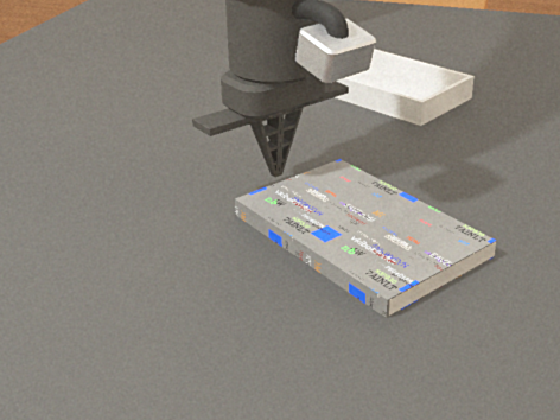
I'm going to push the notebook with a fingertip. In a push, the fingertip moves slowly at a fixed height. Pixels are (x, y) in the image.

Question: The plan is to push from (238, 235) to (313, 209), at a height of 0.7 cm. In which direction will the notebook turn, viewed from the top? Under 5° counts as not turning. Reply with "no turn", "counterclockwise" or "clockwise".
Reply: clockwise
